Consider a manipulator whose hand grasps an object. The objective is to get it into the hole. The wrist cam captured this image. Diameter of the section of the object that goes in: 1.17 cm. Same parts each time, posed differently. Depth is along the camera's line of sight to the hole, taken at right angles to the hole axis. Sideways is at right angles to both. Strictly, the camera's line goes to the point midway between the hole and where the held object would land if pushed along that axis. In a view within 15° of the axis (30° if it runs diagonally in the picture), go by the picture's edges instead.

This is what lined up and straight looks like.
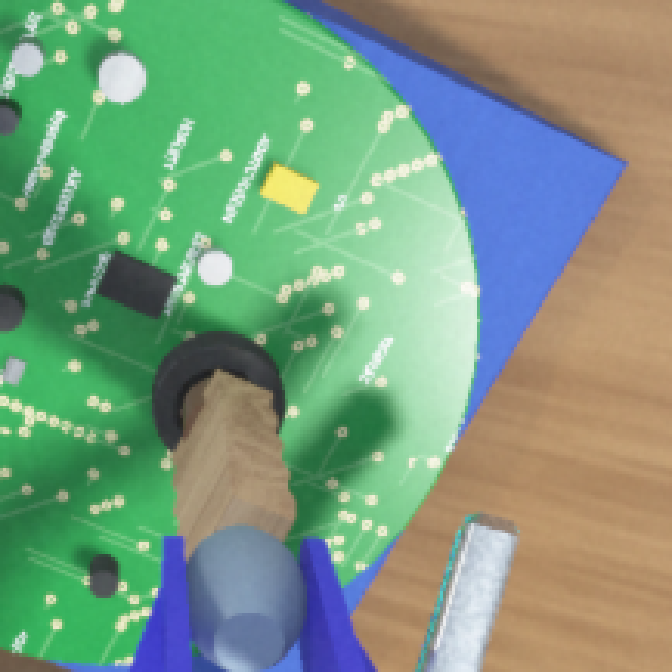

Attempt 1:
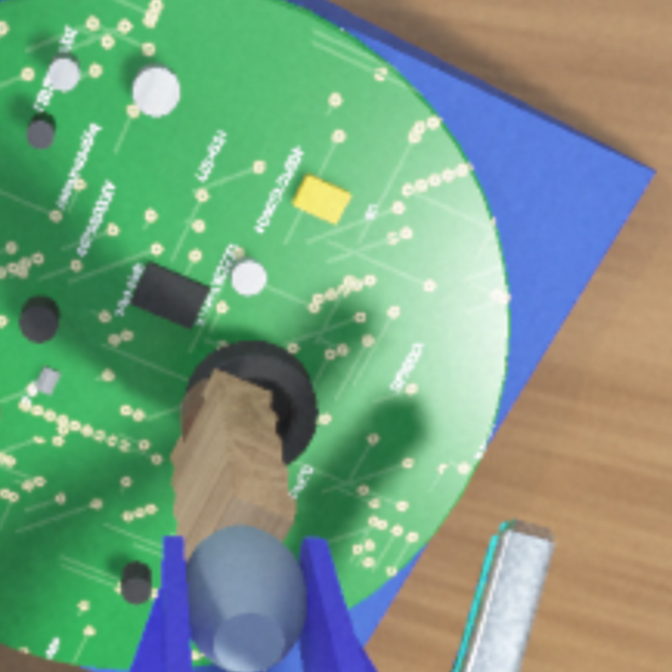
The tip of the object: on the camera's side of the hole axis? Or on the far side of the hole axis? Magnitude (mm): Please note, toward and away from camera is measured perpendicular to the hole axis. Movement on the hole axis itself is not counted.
camera's side, 3.0 mm
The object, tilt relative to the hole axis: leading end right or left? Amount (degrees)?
0 degrees
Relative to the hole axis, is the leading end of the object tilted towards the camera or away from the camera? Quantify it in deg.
0 degrees
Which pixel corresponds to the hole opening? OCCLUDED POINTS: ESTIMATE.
[252, 418]
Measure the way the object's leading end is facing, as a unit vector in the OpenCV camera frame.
[0.02, -0.46, 0.89]

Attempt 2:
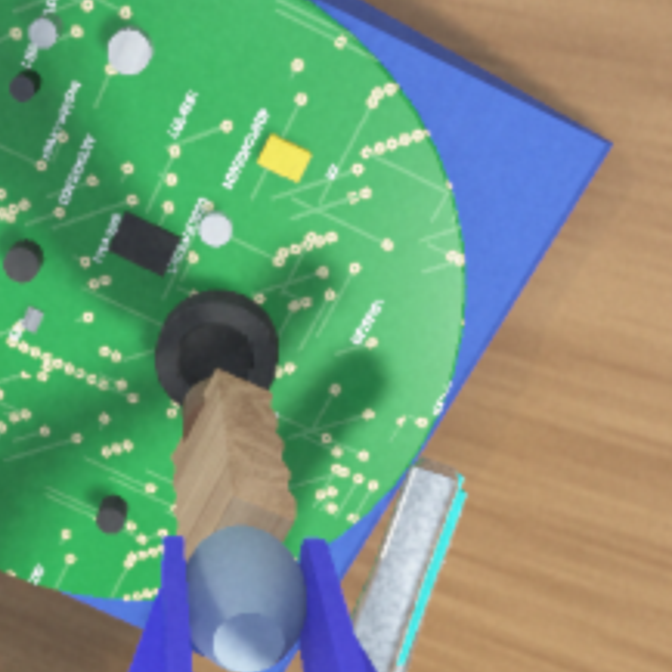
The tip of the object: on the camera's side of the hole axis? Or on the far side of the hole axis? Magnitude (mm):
camera's side, 0.4 mm
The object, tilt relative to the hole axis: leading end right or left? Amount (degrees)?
left, 7 degrees
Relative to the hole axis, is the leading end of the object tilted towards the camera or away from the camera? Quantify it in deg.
away, 1 degree
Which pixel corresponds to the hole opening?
[215, 362]
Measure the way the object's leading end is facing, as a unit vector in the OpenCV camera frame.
[0.02, -0.46, 0.89]

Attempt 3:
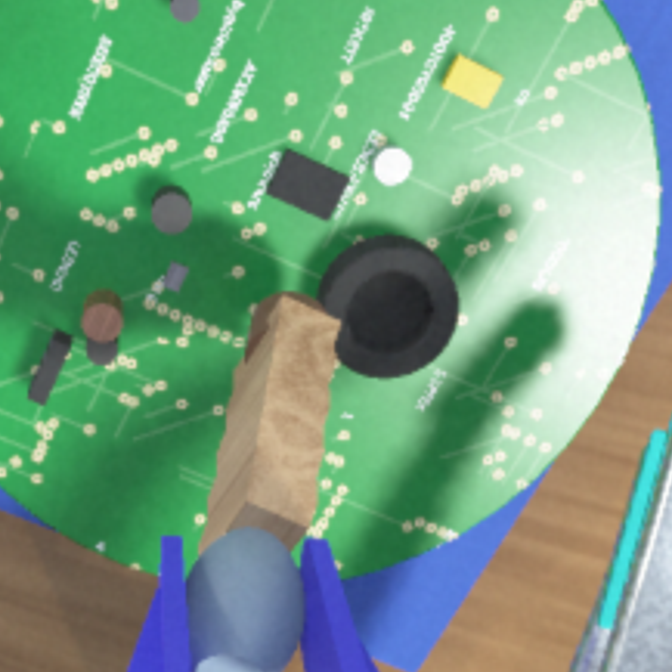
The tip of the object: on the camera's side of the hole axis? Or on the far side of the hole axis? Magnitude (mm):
camera's side, 6.4 mm
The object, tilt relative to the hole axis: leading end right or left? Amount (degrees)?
right, 16 degrees
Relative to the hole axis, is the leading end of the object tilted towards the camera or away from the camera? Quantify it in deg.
towards, 13 degrees
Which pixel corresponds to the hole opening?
[390, 315]
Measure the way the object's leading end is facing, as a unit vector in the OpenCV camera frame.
[0.19, -0.70, 0.68]

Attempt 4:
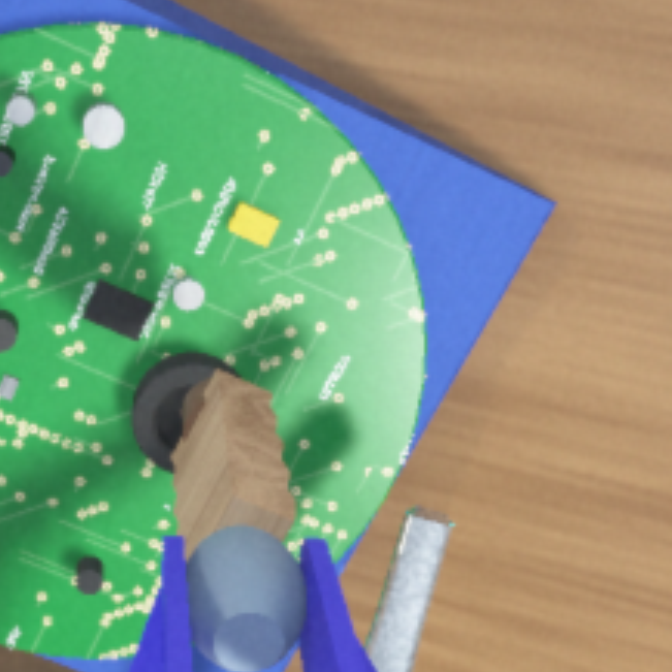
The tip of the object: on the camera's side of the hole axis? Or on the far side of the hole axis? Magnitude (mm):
camera's side, 10.4 mm
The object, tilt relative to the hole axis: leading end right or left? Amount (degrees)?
0 degrees
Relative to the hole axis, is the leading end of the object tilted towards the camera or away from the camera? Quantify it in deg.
towards, 2 degrees
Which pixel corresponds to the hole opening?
[192, 422]
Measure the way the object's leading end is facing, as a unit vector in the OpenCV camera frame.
[0.02, -0.46, 0.89]
